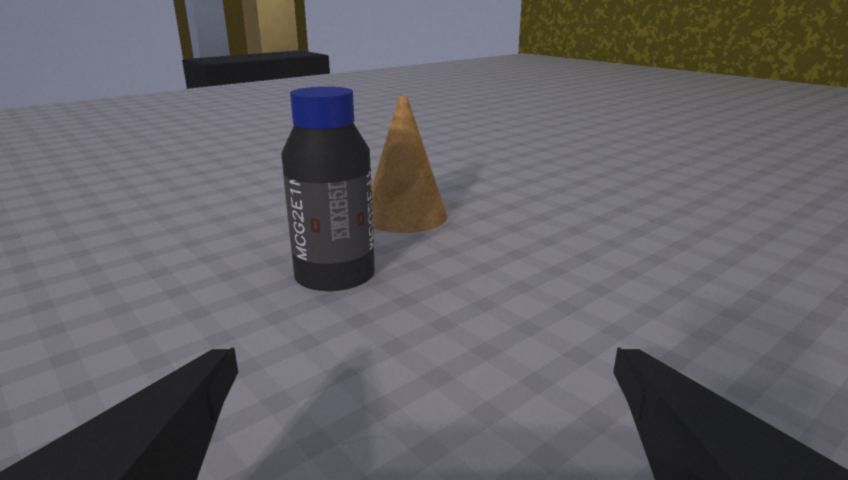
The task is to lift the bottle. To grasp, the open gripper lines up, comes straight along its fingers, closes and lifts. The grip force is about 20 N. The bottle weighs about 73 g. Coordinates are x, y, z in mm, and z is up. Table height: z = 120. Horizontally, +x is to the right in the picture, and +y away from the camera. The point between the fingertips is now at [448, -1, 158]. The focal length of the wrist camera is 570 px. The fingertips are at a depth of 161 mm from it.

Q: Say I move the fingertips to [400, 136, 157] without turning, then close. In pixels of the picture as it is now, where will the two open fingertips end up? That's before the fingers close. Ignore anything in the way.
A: [224, 197] and [437, 197]

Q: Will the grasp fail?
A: No

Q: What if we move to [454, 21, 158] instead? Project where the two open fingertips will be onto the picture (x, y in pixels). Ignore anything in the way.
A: [277, 319] and [614, 319]

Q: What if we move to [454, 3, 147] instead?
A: [267, 379] and [627, 379]
